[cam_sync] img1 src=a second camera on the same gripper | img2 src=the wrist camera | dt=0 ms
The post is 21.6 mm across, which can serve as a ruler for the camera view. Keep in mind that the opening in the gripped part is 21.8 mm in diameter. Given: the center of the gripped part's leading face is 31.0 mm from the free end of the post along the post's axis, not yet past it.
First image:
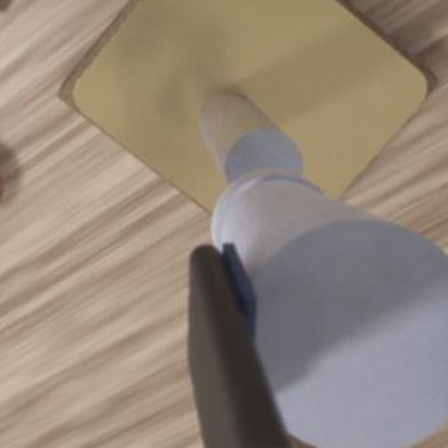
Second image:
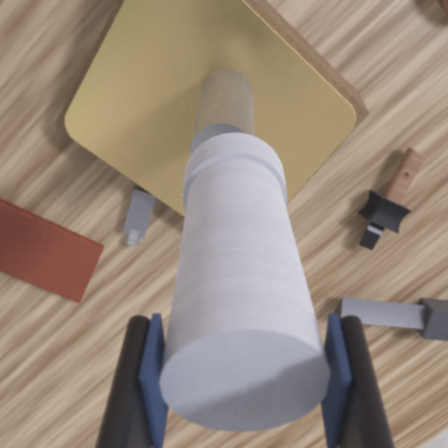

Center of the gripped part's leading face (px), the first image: (270, 226)
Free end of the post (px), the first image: (264, 167)
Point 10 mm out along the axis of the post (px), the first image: (271, 178)
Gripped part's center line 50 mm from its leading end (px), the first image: (322, 291)
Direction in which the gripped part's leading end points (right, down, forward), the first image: [0.04, -0.05, 1.00]
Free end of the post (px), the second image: (222, 157)
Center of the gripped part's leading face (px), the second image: (234, 181)
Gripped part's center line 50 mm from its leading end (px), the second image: (241, 308)
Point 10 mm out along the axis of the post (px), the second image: (221, 170)
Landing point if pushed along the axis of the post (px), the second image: (235, 139)
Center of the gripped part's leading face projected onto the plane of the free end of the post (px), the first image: (247, 188)
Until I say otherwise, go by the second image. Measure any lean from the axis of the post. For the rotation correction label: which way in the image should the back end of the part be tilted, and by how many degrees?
Left, 3.1°
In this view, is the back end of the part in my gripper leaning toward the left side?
No
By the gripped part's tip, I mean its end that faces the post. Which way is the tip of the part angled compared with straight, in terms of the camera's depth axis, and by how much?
Toward the camera, 7.5°
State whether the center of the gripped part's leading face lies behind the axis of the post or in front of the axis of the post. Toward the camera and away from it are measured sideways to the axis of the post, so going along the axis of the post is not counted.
In front
